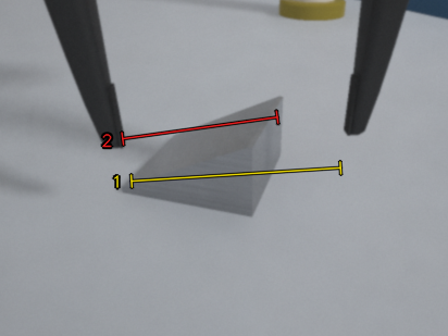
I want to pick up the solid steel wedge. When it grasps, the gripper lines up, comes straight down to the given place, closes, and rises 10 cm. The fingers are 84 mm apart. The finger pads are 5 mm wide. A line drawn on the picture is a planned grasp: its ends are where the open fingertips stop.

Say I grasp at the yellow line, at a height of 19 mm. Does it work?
No.
